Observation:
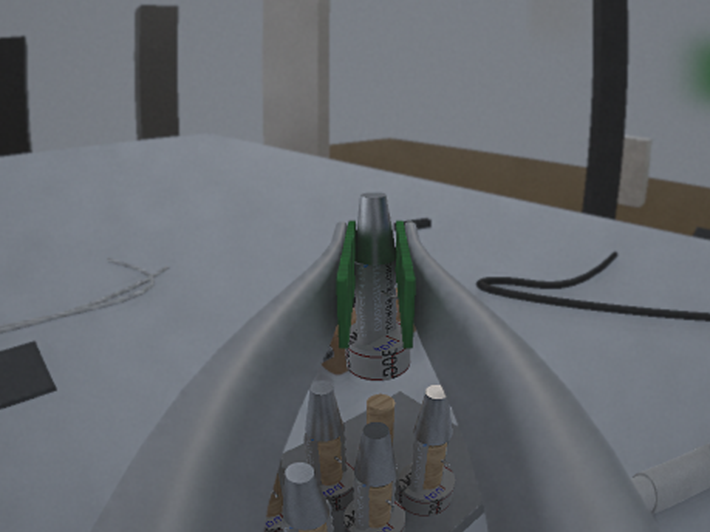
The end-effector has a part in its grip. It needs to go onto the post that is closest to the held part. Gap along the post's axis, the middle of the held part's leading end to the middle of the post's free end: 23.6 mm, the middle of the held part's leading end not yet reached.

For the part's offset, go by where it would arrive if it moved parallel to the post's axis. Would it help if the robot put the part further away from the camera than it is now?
Yes
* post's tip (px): (380, 401)
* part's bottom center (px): (378, 363)
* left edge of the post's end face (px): (368, 401)
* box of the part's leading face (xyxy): [346, 346, 410, 381]
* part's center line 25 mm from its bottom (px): (376, 292)
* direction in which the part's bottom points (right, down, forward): [0.03, 0.99, 0.16]
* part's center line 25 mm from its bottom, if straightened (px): (379, 293)
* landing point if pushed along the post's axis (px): (377, 417)
